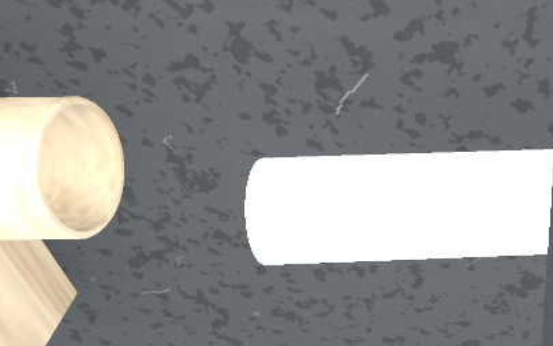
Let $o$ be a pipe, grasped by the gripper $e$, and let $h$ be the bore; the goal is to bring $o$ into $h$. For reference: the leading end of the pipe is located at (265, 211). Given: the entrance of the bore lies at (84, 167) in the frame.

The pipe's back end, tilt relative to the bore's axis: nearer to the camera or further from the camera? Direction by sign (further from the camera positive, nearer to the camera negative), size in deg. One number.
3
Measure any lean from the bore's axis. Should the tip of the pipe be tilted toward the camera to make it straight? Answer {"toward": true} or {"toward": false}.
{"toward": false}
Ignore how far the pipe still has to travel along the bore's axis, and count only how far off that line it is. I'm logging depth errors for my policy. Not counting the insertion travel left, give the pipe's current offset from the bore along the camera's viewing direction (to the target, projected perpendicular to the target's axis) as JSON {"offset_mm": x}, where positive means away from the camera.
{"offset_mm": 8}
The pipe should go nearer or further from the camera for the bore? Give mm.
Nearer, 8 mm.
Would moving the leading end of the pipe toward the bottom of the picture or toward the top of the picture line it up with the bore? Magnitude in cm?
Up, 0.8 cm
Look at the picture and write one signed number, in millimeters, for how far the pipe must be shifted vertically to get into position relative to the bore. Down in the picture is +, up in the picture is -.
-8 mm
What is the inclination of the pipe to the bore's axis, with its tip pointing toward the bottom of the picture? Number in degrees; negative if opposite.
1
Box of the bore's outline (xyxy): [40, 103, 121, 231]
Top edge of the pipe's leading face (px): (263, 158)
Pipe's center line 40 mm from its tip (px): (483, 203)
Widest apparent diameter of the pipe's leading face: 107 px
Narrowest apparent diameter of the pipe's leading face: 38 px
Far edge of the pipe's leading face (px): (283, 209)
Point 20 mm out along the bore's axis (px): (200, 166)
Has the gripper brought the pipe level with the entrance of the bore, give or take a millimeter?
No
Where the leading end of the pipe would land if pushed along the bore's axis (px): (113, 213)
